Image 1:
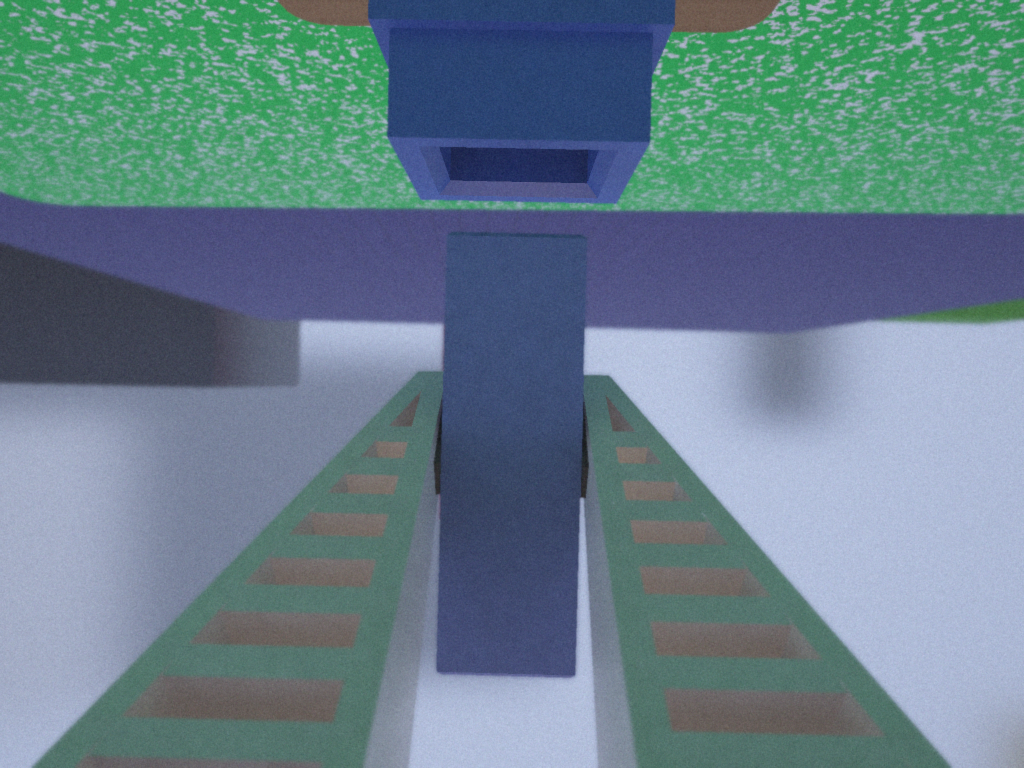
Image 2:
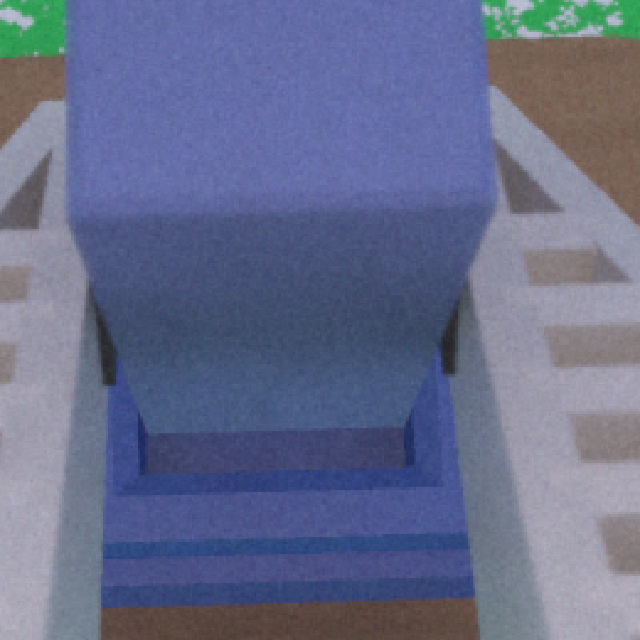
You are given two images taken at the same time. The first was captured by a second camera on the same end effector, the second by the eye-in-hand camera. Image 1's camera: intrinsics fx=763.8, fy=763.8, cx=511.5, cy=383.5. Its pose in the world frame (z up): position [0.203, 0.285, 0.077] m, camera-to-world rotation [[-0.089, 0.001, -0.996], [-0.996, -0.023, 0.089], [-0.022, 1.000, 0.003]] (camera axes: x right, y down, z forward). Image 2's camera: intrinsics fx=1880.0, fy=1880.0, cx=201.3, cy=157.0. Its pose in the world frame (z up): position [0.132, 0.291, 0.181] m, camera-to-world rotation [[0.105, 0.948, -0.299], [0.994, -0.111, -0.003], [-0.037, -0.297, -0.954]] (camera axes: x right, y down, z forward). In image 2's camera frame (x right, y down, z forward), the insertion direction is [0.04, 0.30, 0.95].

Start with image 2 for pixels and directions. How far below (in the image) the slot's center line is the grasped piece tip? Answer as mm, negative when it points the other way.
0.4
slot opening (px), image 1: (518, 175)
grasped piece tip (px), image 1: (517, 244)
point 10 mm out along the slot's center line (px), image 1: (516, 252)
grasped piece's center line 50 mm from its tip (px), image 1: (507, 630)
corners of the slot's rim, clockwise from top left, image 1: (435, 151), (602, 154), (586, 195), (450, 192)
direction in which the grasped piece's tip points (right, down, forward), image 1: [0.03, -1.00, -0.01]
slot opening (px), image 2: (271, 330)
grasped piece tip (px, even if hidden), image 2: (271, 307)
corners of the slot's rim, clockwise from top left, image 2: (133, 203), (401, 194), (416, 463), (137, 471)
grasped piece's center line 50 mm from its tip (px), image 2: (273, 33)
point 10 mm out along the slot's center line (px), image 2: (271, 298)
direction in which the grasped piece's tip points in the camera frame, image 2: [0.03, 0.30, 0.95]
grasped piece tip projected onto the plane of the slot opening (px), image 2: (271, 335)
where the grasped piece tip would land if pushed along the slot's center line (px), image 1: (518, 174)
